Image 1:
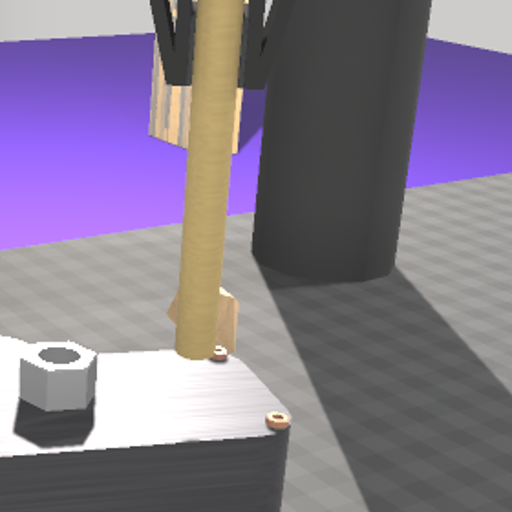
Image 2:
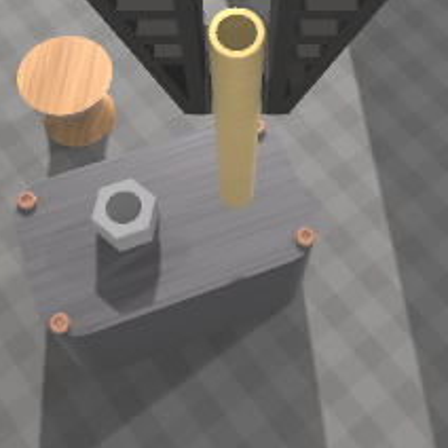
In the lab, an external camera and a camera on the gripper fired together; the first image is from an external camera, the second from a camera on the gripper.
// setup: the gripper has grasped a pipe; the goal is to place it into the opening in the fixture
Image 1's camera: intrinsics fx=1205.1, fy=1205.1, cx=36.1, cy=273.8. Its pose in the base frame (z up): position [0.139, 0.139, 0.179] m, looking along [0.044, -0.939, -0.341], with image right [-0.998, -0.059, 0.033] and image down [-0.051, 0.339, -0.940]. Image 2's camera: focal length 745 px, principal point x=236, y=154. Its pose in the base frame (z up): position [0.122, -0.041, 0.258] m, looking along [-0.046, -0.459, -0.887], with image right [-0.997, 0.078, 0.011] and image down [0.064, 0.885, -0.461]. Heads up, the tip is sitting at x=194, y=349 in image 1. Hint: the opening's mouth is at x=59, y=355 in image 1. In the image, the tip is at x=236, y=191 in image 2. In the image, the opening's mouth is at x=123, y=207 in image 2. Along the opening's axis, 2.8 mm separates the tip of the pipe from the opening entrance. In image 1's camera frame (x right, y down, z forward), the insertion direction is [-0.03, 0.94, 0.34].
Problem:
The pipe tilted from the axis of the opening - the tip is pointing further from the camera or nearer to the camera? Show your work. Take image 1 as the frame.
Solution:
If it were straight, the pipe would be seen about 67° from end-on
It's seen about 59° from end-on
Its upper end leans 67 - 59 = 8° nearer to the camera, so its tip points further from the camera
Final answer: further

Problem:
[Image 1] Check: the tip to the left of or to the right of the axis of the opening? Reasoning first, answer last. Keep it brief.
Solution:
Tip at x=194, y=349, opening at x=59, y=355
Gap along the axis ≈ 2.8 mm
Pushed straight in, it lands at x=194, y=360
Its miss has a component of 134.8 px to the right
Scale that way ≈ 4.15 px/mm
Offset = 134.8 / 4.15 = 32.5 mm
Final answer: right

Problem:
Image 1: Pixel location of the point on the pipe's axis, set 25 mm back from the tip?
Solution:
x=201, y=257

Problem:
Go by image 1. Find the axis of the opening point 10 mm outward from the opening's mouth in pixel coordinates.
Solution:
x=60, y=317

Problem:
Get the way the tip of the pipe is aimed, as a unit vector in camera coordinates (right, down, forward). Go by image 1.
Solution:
[0.00, 0.88, 0.47]

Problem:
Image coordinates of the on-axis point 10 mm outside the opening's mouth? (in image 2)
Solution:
x=119, y=192

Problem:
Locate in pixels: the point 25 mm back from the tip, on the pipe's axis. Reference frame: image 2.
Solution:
x=236, y=163

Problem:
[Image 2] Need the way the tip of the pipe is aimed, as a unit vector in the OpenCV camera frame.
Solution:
[0.00, 0.33, 0.94]

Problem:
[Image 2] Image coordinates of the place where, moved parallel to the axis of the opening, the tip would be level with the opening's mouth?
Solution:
x=236, y=195

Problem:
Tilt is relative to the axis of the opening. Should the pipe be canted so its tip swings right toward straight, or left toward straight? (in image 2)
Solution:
Left

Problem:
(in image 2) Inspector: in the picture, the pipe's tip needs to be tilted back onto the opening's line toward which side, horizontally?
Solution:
Left
